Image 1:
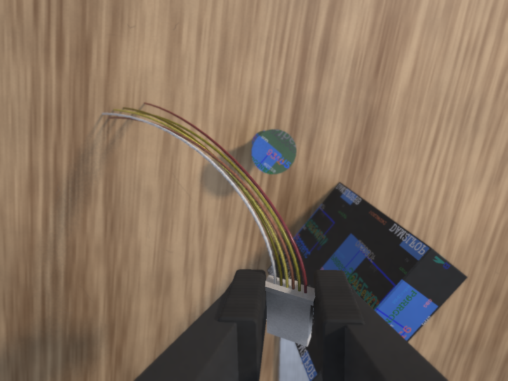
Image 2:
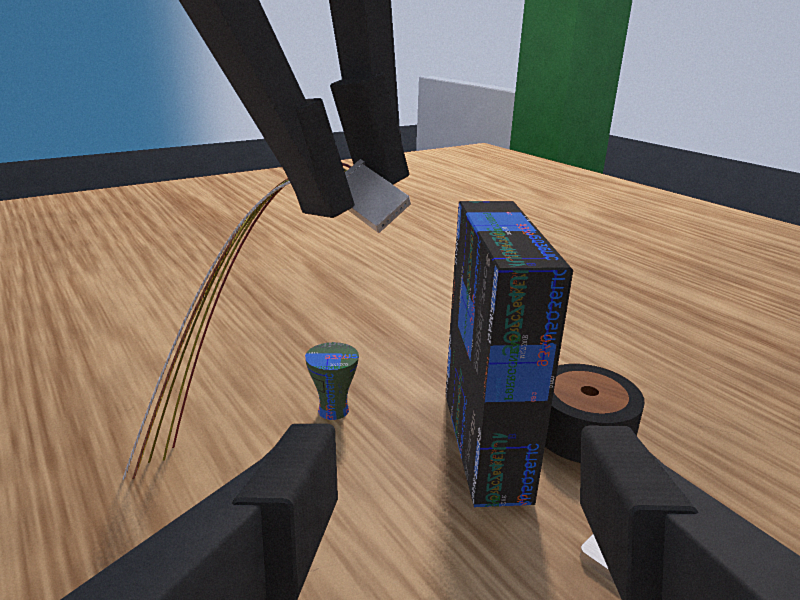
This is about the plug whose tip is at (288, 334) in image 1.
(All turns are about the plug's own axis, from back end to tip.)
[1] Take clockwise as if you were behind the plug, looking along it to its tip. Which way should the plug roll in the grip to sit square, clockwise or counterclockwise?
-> Counterclockwise

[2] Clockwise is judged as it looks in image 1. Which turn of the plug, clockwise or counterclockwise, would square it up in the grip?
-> Counterclockwise

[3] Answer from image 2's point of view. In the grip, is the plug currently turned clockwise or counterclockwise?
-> Counterclockwise
